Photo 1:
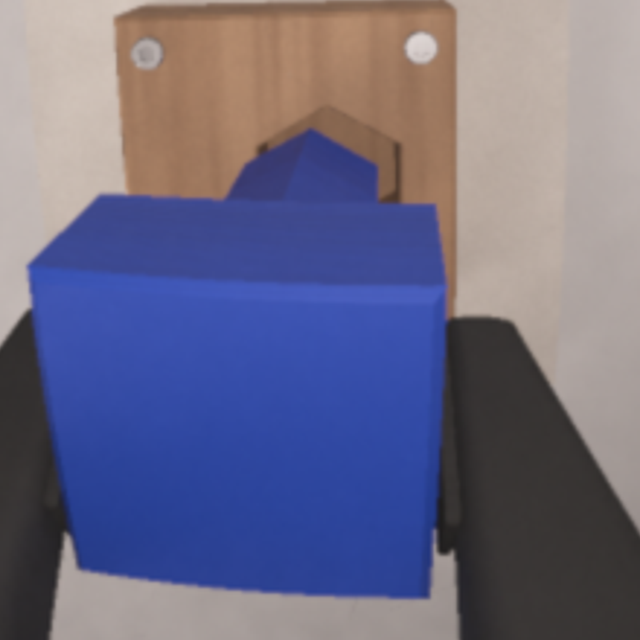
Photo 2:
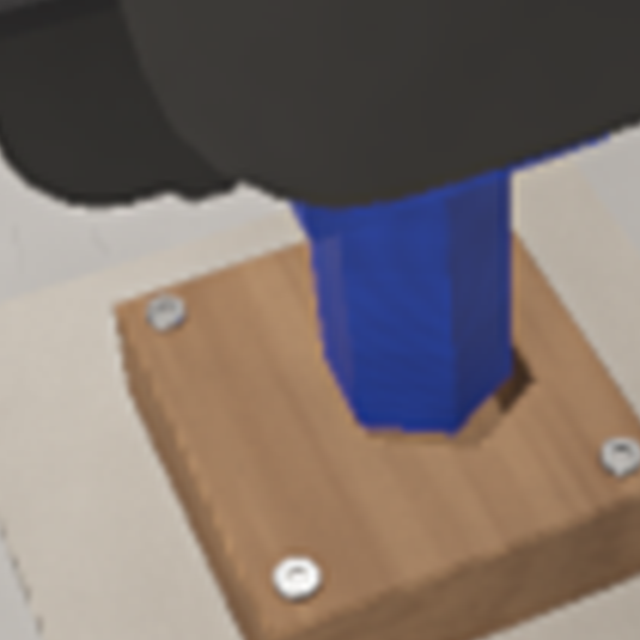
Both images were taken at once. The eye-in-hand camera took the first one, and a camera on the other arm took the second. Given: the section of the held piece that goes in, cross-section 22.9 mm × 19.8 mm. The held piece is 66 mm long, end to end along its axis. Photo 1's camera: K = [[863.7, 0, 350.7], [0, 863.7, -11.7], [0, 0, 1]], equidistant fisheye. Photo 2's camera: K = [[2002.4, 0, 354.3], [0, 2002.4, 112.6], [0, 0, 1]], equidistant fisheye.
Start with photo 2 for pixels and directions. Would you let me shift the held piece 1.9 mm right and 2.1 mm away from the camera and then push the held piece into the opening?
Not yet. Tilt the held piece's tail end 2° right, pivoting on its tip. Then make that move, and slide it straight in.
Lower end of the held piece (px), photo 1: (311, 201)
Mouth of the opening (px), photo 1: (329, 186)
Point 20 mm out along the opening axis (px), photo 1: (325, 232)
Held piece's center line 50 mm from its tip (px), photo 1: (263, 367)
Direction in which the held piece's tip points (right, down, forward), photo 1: [0.05, -0.09, 1.00]
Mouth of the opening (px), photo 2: (433, 370)
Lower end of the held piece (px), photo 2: (417, 364)
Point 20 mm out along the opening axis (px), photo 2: (434, 260)
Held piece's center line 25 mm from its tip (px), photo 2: (408, 226)
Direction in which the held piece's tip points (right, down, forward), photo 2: [0.06, 0.70, 0.71]
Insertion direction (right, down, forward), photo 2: [0.02, 0.72, 0.69]
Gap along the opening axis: 3.7 mm
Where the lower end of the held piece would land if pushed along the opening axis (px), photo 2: (417, 383)
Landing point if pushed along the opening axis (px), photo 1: (312, 193)
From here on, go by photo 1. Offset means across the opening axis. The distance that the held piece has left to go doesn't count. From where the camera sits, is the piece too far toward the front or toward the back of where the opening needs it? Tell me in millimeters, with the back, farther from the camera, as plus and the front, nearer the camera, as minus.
+1.4 mm
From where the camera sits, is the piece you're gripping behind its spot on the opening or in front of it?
Behind
